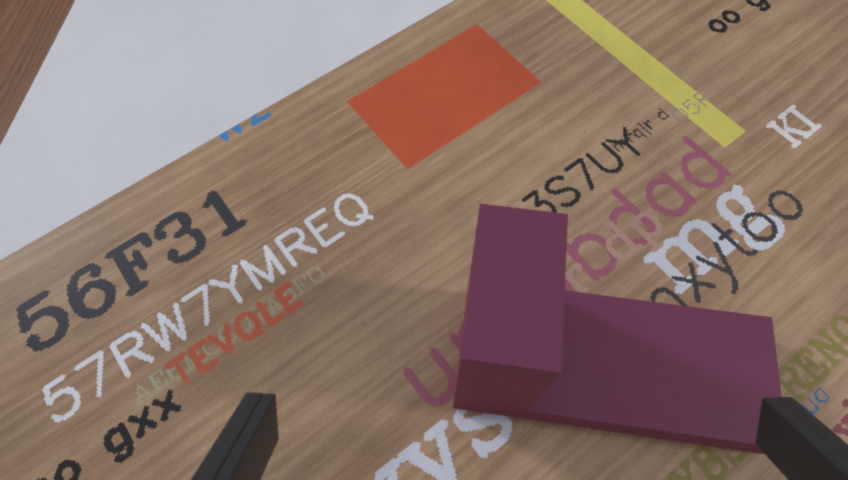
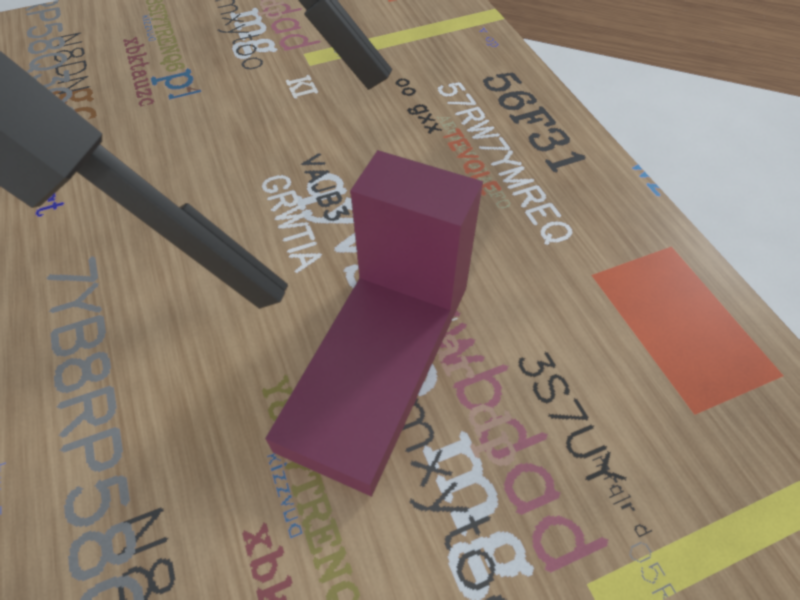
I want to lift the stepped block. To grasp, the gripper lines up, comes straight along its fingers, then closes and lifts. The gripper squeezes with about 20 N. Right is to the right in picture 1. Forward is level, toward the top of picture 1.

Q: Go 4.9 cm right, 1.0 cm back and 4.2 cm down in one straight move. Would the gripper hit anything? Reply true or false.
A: false
